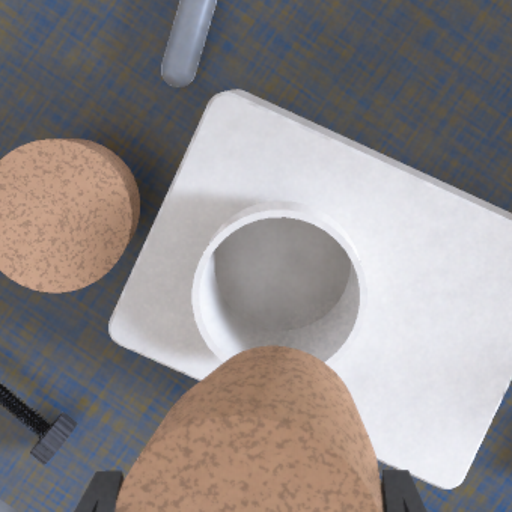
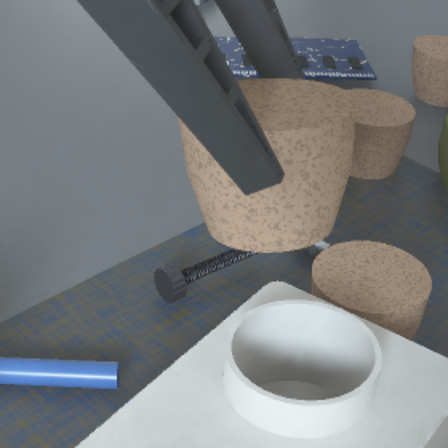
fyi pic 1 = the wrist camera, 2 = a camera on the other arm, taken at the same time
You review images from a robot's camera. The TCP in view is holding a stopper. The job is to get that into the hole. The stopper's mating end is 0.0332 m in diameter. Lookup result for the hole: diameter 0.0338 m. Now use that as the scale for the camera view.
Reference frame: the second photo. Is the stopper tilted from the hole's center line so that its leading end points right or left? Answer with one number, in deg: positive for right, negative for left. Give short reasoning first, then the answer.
Leading end at [270, 223]
20 mm back along its center line: [268, 133]
If it were straight, that would be at [277, 138]
The difference has a component of 10.2 px left
At about 5.08 px/mm, that's 10.2 / 5.08 = 2.0 mm
Its tail end leans asin(2.0 / 20) = 6° that way, so its leading end points right
So: 6
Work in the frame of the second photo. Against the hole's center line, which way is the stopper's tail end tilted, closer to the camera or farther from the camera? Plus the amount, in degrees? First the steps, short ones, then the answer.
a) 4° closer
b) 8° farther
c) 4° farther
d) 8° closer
If it were straight, the stopper would be seen about 57° from end-on
It's seen about 65° from end-on
Its tail end leans 65 - 57 = 8° farther from the camera, so its leading end points closer to the camera
So: b
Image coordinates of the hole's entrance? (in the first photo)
[279, 296]
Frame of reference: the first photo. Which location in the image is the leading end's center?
[277, 420]
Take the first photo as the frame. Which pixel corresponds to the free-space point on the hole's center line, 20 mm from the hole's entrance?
[277, 331]
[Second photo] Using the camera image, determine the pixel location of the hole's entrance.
[303, 349]
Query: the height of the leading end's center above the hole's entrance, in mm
33.4 mm
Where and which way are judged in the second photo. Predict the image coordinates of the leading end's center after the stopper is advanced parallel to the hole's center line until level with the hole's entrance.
[261, 343]
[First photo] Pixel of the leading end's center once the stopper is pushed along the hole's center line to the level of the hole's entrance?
[282, 343]
